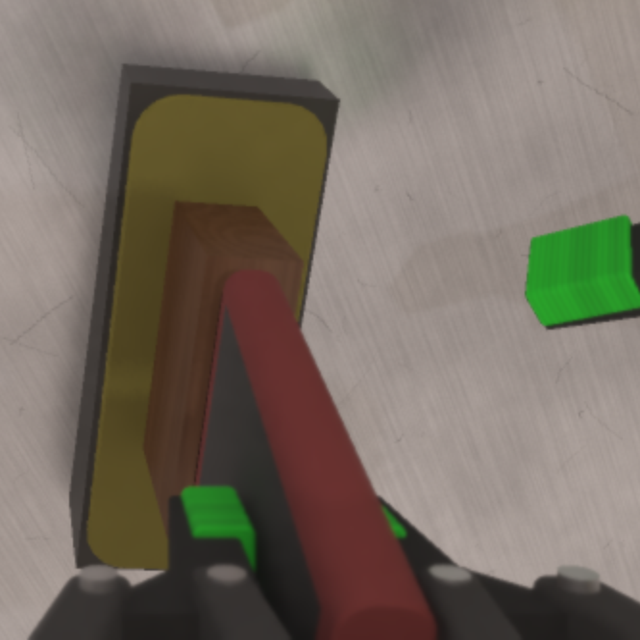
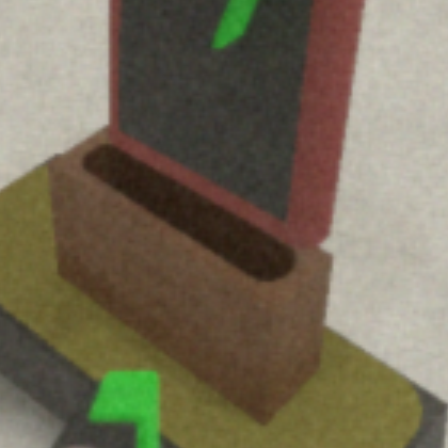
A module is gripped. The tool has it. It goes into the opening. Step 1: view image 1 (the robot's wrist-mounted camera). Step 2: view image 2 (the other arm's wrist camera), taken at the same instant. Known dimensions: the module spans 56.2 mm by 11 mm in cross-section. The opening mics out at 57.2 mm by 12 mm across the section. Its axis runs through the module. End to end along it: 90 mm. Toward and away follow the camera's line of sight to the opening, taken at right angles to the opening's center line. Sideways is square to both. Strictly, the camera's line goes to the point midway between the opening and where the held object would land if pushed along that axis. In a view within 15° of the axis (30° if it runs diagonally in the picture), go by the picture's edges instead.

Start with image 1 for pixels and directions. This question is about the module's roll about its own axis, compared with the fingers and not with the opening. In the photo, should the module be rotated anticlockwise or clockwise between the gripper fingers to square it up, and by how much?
It should be rotated 5° anticlockwise between the fingers.

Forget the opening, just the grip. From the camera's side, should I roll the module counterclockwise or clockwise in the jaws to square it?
counterclockwise

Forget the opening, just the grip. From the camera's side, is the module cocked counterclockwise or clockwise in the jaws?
clockwise

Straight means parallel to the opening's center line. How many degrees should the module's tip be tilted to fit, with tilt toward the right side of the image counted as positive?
-5°

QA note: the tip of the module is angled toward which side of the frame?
Right

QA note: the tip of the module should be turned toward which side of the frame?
Left

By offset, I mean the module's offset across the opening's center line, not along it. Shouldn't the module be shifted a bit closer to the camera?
No
